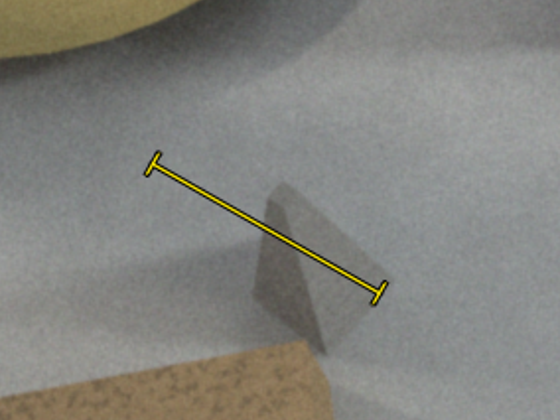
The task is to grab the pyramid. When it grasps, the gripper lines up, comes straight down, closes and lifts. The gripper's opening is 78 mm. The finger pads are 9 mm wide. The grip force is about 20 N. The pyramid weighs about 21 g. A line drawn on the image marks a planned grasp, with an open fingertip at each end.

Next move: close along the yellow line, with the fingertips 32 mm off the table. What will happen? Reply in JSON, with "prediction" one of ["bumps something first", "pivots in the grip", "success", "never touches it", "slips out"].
{"prediction": "success"}
